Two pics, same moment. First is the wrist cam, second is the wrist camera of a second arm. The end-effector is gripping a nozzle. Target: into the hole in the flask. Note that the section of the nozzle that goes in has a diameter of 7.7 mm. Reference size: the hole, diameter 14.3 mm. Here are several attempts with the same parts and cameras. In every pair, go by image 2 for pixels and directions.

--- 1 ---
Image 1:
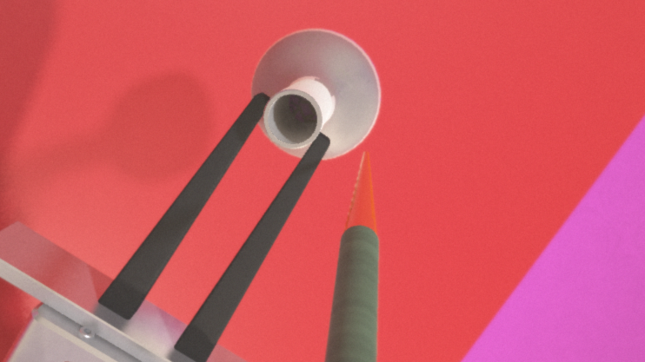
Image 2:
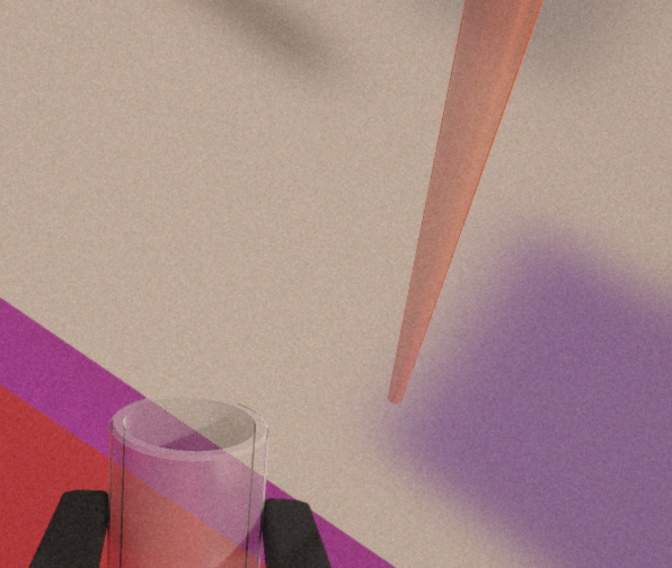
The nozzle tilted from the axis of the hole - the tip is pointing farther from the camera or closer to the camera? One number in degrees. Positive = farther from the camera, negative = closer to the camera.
+10

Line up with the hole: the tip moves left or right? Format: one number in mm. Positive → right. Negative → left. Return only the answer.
-22.1

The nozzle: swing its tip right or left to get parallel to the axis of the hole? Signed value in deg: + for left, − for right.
-7
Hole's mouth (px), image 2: (190, 422)
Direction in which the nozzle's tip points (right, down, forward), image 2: [-0.14, 0.91, 0.39]

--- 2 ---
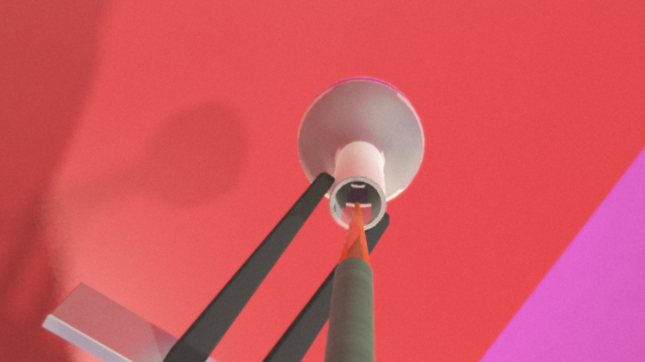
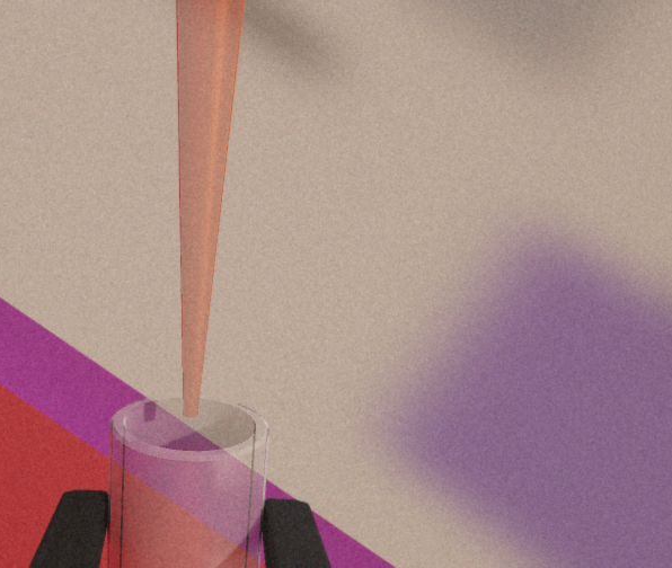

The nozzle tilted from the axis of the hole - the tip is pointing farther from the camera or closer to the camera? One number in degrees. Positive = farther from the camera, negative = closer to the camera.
0

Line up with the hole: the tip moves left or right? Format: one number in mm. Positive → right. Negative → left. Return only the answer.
0.0

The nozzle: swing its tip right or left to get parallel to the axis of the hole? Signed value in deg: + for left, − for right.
0
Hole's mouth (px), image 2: (190, 422)
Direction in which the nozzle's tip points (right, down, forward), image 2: [-0.05, 0.97, 0.22]

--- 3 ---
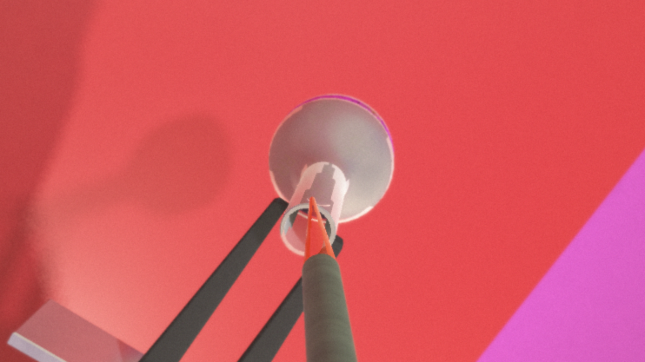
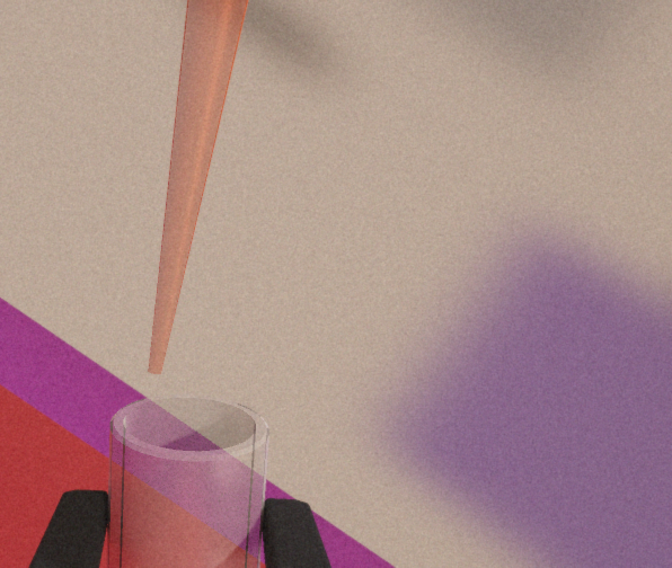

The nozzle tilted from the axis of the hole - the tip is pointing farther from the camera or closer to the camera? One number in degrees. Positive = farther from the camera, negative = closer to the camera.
-4

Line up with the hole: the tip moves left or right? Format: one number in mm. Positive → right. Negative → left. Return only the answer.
+4.2

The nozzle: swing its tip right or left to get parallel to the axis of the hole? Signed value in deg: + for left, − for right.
-7
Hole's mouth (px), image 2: (190, 422)
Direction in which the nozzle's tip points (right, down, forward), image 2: [-0.17, 0.97, 0.15]

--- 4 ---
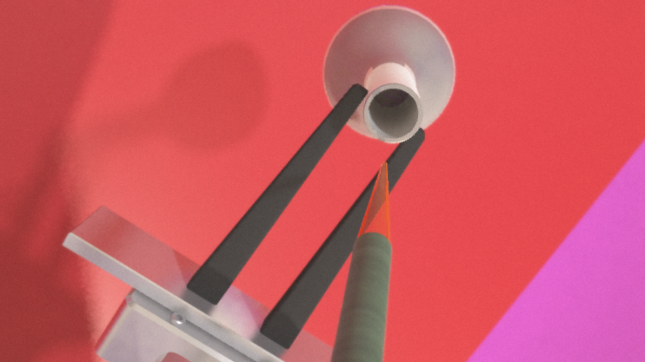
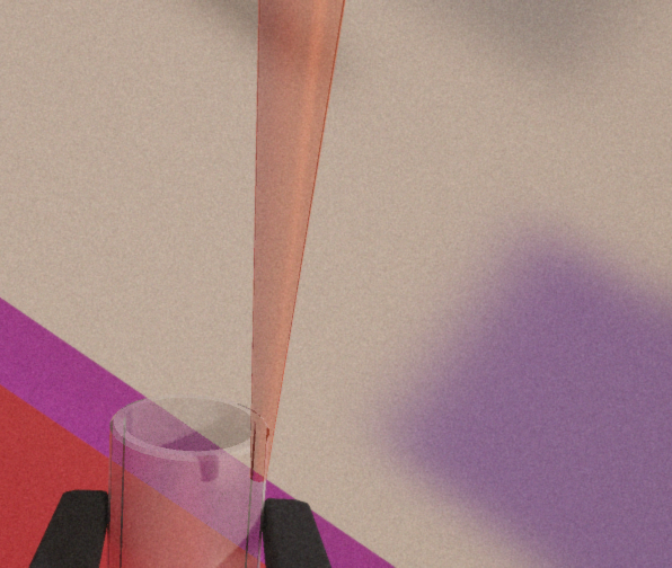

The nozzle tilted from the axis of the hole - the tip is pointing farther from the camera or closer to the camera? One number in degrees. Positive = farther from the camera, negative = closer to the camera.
+6

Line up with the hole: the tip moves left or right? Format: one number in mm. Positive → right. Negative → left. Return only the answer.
-7.1

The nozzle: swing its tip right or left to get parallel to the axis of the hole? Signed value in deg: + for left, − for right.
-1
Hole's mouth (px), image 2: (190, 422)
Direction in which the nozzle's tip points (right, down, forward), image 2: [-0.06, 0.94, 0.33]
